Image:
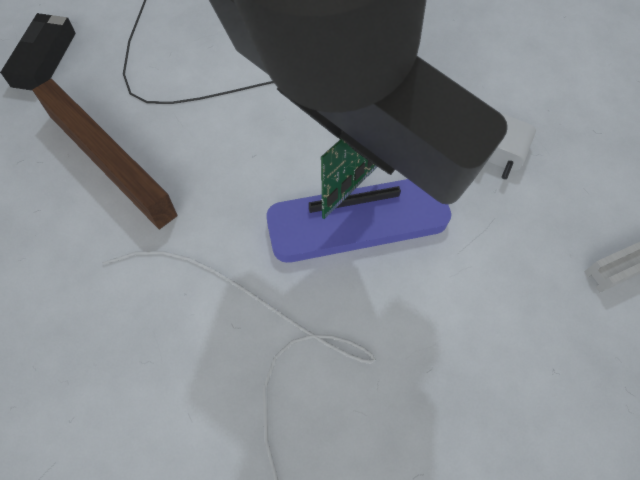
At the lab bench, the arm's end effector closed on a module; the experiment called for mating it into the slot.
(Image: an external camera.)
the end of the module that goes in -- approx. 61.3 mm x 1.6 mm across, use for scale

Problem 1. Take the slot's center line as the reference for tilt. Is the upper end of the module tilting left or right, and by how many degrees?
Left, 4 degrees

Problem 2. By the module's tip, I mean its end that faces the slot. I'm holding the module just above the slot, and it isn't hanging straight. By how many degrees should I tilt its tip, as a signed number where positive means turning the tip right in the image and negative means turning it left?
-4°

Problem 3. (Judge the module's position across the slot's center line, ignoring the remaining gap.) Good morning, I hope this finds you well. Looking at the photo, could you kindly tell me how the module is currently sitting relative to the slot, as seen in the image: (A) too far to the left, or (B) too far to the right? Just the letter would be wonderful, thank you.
A

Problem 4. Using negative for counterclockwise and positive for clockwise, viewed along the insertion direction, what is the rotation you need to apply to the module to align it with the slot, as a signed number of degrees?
+38°

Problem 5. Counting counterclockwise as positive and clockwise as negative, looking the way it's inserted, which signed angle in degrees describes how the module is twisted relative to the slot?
38°

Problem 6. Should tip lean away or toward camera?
away
